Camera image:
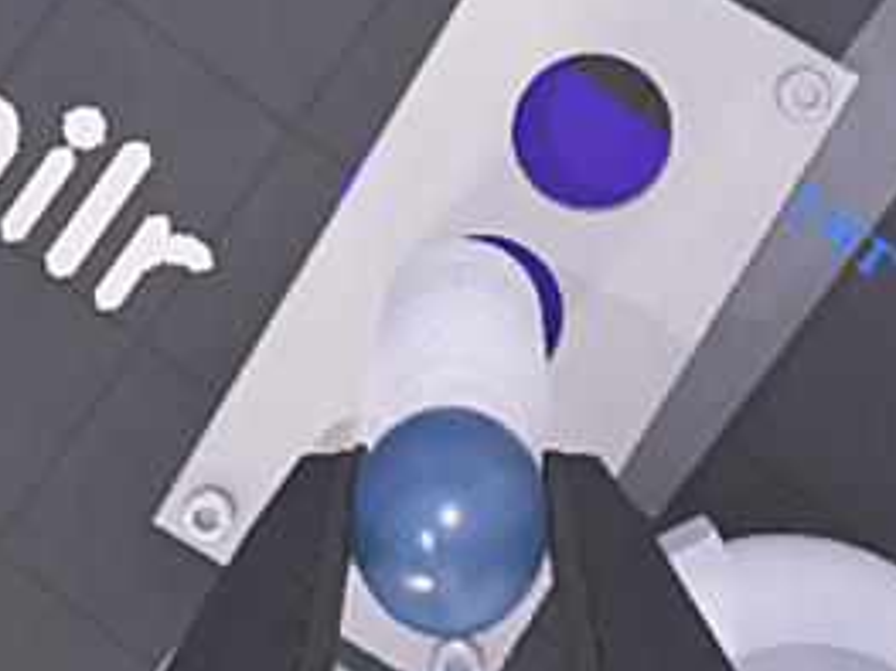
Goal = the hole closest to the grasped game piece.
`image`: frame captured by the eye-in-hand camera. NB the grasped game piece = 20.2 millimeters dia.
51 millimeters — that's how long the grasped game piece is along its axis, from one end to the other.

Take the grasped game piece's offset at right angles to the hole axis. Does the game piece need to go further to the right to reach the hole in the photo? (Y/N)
Y

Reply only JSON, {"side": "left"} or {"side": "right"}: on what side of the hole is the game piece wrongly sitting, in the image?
{"side": "left"}

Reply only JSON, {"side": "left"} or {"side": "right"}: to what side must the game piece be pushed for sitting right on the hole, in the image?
{"side": "right"}
